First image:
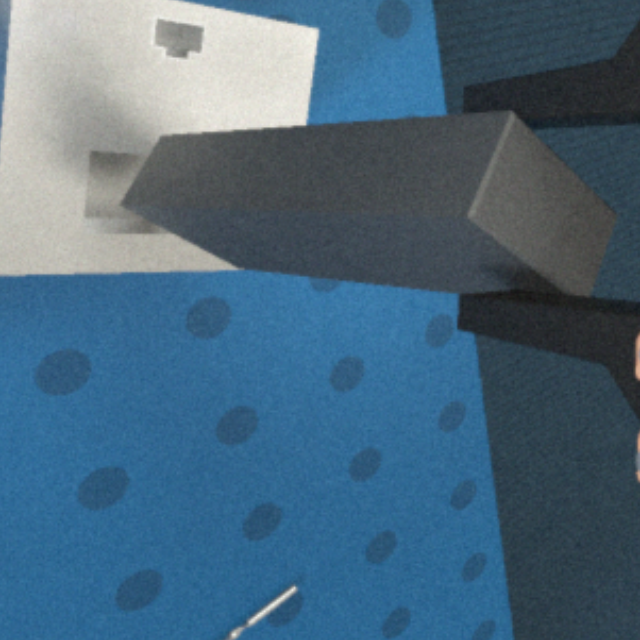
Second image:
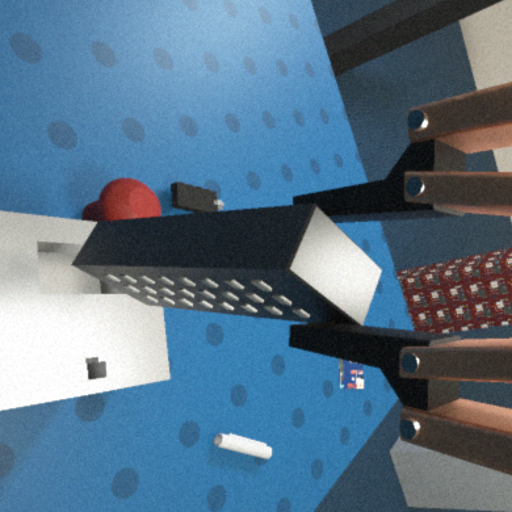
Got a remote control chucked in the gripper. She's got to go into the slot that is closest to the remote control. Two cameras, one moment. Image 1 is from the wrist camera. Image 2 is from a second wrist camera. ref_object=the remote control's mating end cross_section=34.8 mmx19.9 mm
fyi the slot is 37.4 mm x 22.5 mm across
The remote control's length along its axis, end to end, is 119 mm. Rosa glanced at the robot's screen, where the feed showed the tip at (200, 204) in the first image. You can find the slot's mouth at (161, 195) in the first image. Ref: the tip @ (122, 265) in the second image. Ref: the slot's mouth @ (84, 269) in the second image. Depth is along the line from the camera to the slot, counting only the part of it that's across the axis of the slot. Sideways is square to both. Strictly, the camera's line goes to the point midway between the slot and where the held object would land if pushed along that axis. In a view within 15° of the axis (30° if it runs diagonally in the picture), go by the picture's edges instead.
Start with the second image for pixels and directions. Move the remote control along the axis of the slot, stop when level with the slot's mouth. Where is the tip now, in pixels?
(84, 276)
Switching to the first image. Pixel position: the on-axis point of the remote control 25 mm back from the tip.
(253, 206)
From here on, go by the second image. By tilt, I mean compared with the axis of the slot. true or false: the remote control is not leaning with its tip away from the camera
false
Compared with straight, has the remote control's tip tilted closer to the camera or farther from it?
Farther from the camera.
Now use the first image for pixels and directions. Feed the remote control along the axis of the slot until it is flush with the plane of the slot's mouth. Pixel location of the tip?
(163, 183)
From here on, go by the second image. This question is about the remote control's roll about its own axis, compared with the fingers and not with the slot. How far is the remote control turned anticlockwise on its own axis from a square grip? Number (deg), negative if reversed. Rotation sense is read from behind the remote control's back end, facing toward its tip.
-28
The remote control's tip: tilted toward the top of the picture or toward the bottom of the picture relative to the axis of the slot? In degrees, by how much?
Up, 9°
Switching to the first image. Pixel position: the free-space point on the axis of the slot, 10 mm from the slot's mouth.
(174, 203)
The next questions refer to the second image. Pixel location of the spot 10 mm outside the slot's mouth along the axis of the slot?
(97, 265)
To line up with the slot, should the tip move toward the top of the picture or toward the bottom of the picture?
Up
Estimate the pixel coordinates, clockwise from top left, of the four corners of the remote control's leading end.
(97, 223), (165, 265), (145, 303), (72, 264)
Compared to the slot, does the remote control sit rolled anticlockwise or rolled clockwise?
Clockwise
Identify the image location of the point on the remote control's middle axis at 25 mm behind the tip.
(155, 265)
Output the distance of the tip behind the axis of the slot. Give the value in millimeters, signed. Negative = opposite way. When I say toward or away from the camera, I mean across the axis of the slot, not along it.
-1.1
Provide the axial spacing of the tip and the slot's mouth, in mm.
27.5 mm
